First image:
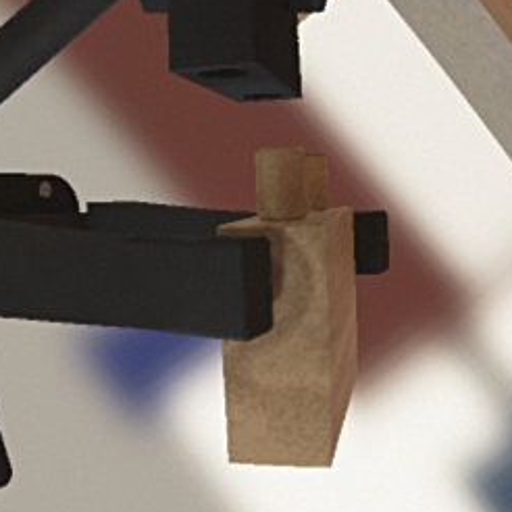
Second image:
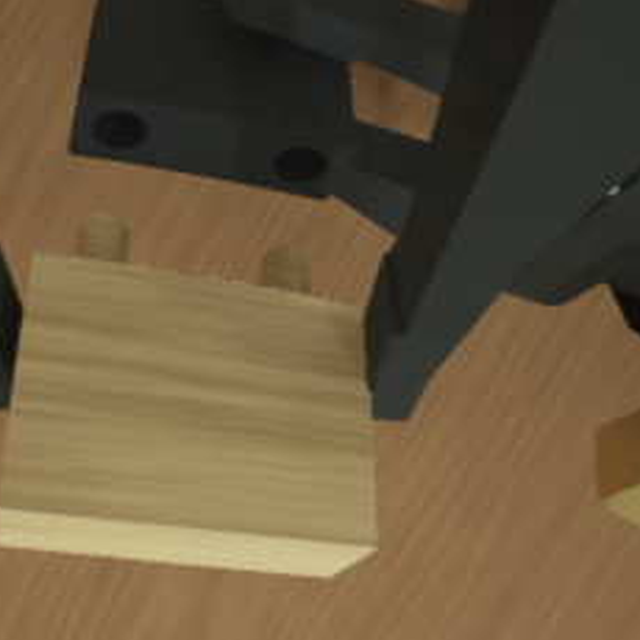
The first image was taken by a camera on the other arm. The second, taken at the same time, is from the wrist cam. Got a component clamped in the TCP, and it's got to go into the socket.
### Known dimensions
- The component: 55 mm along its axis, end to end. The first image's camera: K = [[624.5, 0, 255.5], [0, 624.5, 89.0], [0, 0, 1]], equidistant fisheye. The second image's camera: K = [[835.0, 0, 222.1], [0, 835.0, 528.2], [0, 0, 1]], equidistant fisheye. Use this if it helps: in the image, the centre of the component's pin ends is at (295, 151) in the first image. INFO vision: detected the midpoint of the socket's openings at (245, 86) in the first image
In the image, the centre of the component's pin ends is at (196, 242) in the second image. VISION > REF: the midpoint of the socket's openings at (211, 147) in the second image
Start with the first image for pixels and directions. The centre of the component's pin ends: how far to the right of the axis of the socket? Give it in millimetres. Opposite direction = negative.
+9.6

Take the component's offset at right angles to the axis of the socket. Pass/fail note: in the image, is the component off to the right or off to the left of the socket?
Off to the right
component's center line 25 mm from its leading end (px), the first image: (300, 273)

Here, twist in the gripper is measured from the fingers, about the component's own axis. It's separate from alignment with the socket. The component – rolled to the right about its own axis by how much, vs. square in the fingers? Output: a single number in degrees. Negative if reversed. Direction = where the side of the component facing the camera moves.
+15
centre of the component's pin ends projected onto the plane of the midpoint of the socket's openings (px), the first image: (291, 82)
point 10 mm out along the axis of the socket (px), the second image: (209, 189)

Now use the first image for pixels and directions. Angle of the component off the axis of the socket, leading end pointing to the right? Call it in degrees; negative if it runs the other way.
0
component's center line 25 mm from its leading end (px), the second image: (190, 366)
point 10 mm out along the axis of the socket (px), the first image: (247, 133)

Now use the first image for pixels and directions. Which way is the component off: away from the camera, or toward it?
toward
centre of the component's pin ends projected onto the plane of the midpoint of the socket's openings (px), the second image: (199, 182)
